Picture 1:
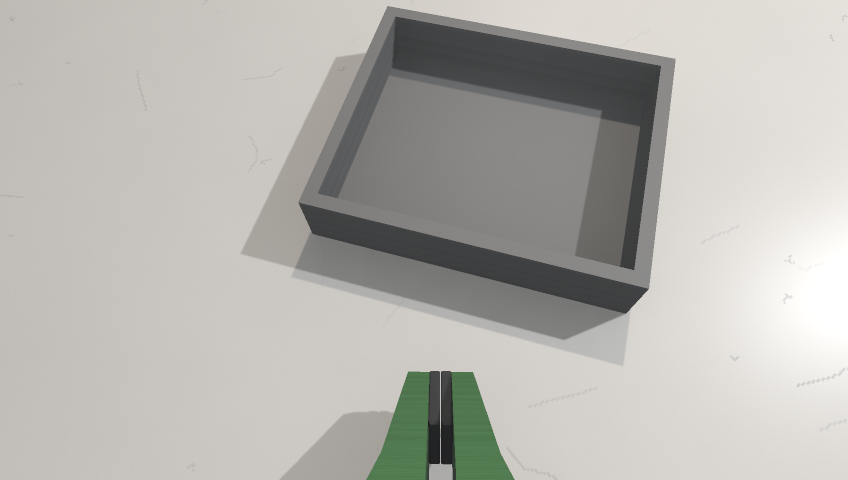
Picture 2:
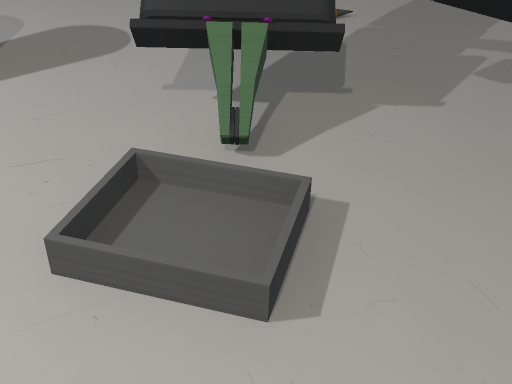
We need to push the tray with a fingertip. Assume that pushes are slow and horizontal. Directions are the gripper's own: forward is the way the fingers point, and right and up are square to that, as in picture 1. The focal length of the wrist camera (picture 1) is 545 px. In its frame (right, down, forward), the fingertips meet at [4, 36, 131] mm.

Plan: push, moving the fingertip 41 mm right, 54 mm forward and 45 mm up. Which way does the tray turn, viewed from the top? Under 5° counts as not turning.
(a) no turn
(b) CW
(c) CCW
c

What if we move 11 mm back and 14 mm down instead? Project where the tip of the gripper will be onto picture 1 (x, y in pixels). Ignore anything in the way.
[440, 472]
